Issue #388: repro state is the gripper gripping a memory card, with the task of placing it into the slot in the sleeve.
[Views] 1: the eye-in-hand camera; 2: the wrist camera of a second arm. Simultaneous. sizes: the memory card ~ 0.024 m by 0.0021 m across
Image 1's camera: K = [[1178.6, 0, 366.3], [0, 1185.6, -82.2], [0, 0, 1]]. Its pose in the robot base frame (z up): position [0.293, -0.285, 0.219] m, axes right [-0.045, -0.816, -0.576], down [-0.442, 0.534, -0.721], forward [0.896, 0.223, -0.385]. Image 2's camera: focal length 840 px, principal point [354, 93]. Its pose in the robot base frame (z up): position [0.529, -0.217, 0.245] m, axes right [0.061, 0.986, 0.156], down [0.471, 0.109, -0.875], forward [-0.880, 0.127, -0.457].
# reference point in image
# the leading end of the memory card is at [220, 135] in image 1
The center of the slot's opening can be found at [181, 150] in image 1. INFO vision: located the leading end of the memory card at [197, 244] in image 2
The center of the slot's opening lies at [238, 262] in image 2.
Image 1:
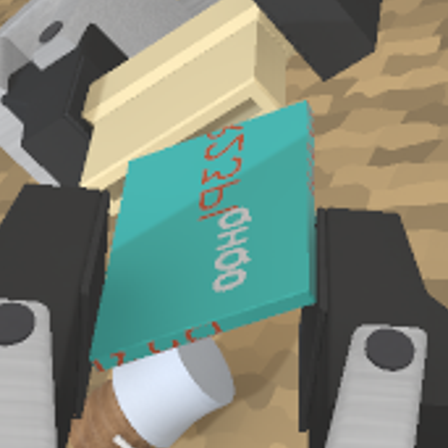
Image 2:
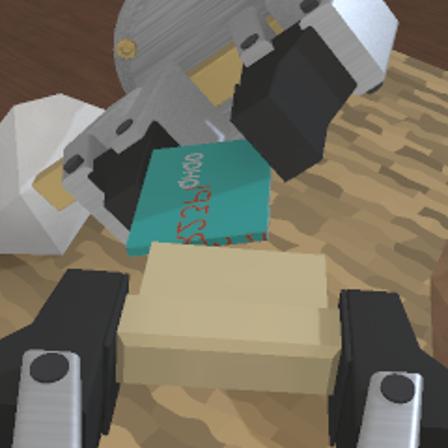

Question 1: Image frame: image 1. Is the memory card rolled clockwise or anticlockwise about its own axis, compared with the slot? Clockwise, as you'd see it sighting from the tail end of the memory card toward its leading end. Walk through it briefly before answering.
Across its leading end, its midline runs from [132, 165] to [310, 105]
Matched to the slot, that would run from [145, 182] to [298, 87]
So it's rolled about 14° clockwise
Answer: Clockwise

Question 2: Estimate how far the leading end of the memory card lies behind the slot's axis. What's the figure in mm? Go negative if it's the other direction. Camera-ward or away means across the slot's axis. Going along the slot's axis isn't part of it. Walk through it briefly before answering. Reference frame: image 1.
Image 1: leading end at [220, 135], slot at [181, 150]
Image 2: leading end at [197, 244], slot at [238, 262]
Let g be the gap along the axis, d the offset away from image 1's camera, and s the offset to the right in image 1
s ≈ 4.7 mm
In image 1 it looks -2.3 mm out along the axis: 0.62 g + 0.79 d - 0.02 s = -2.3
In image 2 it looks 2.5 mm out along the axis: 0.63 g - 0.57 d - 0.53 s = 2.5
Solving: g = 3.2 mm, d = -5.3 mm
Answer: -5.3

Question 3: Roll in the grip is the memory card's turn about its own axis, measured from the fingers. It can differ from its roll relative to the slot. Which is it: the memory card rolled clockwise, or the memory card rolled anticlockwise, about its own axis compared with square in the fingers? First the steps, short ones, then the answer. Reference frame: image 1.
Across its leading end, its midline runs from [132, 165] to [310, 105]
Square in the fingers, that would run from [123, 127] to [316, 144]
So it's rolled about 29° anticlockwise
Answer: Anticlockwise

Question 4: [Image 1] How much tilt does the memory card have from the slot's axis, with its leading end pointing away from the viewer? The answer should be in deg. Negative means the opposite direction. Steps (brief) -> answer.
If it were straight, the memory card would be seen about 37° from end-on
It's seen about 37° from end-on
Its tail end leans 37 - 37 = 0°
Answer: 0
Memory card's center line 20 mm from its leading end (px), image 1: [209, 248]
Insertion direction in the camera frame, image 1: [-0.05, -0.45, 0.89]
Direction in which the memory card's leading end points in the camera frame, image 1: [-0.05, -0.45, 0.89]
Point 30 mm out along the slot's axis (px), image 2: [247, 166]
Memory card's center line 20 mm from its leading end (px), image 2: [208, 179]
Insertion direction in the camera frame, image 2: [0.06, 0.46, -0.88]
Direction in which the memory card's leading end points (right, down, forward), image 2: [0.06, 0.46, -0.88]
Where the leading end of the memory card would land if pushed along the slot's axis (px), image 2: [195, 256]
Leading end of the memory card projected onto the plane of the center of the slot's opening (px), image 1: [222, 120]
